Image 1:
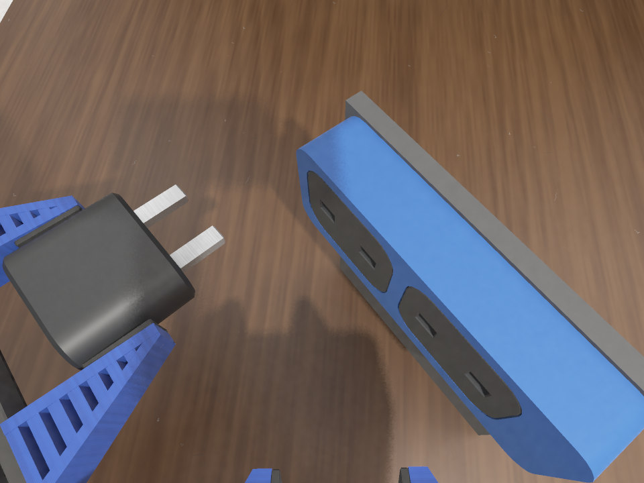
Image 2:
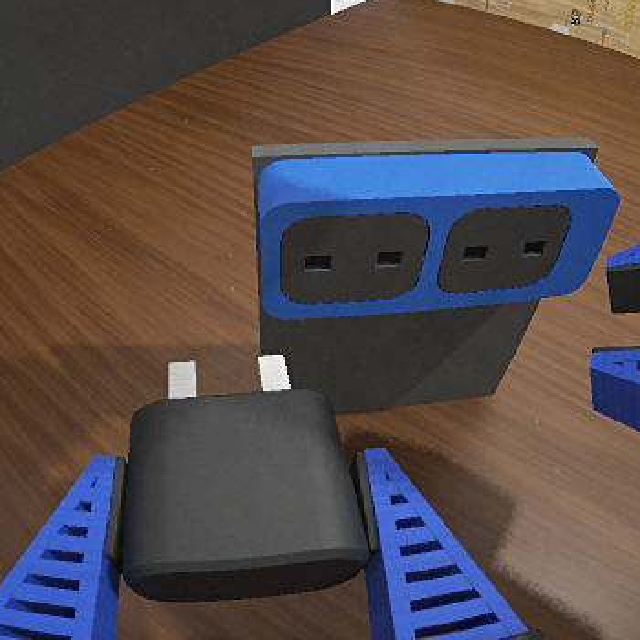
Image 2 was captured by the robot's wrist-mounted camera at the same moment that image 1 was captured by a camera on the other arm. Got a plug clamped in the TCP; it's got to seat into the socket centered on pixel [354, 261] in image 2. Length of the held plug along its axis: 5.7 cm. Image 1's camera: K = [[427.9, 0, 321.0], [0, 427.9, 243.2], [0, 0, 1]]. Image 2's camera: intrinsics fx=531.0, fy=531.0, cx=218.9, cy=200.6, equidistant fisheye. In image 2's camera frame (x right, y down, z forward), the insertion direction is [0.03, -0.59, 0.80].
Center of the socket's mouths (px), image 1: (346, 233)
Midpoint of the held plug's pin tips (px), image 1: (201, 212)
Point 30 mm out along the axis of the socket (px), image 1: (274, 284)
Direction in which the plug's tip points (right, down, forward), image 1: [0.74, -0.58, 0.34]
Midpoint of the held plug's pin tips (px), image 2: (226, 362)
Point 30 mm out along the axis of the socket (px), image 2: (371, 339)
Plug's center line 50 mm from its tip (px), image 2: (244, 550)
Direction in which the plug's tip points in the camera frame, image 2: [-0.06, -0.52, 0.85]
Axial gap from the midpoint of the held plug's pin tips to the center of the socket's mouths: 35.7 mm
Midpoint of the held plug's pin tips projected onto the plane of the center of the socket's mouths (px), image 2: (229, 265)
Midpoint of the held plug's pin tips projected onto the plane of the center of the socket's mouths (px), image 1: (284, 161)

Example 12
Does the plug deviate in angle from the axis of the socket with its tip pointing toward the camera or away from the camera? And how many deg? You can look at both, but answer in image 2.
Away, 4 deg

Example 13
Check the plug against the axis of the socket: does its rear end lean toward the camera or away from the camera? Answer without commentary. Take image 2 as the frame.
Toward

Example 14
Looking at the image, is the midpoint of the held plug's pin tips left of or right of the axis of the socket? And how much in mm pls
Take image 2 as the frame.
Left, 37.3 mm

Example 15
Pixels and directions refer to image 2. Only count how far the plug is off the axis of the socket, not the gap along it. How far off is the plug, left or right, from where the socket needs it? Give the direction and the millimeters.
37.3 mm left

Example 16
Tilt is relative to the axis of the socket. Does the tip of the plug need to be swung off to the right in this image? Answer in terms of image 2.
Yes.

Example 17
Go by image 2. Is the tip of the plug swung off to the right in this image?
No.

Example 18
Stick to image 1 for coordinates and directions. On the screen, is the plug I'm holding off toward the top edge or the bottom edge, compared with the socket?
top

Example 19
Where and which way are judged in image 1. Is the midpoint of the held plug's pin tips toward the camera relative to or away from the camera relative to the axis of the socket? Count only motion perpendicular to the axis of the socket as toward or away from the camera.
Away

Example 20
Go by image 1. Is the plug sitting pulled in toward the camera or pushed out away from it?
Pushed out away from the camera, 16.5 mm.
